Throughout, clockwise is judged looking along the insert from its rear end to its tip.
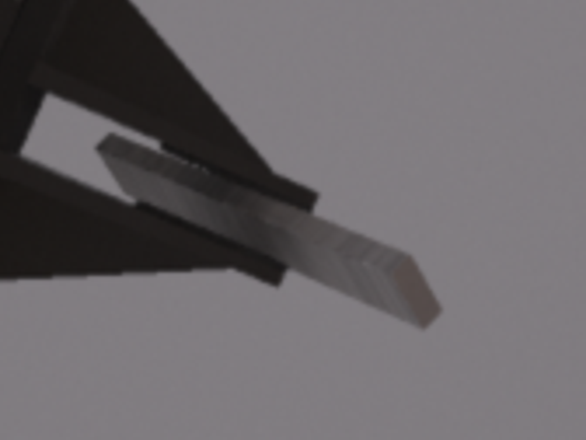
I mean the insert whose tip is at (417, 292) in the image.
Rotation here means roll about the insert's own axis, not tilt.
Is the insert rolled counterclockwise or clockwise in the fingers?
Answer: counterclockwise
